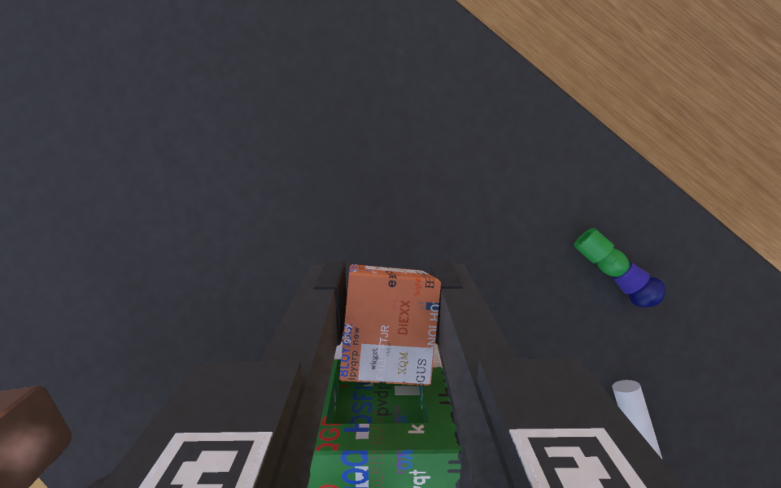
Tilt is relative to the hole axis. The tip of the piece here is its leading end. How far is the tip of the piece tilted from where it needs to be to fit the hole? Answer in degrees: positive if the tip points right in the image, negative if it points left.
-6°

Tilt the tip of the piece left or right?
Right

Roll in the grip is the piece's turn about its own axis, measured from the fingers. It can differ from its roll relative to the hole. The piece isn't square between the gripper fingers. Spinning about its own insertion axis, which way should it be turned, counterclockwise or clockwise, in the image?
clockwise

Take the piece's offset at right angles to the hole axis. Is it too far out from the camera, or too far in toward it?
Too far in toward the camera, 3.2 mm.

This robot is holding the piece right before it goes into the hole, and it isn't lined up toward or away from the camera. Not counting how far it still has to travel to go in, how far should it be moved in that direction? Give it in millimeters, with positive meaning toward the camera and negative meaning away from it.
-3.2 mm

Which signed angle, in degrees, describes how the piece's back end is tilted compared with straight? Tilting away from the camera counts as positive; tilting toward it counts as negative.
+18°

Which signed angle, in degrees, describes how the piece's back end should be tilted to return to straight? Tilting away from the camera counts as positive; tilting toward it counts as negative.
-18°

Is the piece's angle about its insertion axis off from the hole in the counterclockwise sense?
Yes.

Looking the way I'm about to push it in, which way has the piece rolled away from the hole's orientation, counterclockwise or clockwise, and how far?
Counterclockwise, 4°.

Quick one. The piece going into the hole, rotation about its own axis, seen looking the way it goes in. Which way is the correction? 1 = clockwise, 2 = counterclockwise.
1

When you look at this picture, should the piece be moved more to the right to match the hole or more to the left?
left

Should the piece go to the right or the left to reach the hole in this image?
The left

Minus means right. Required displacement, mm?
1.7 mm
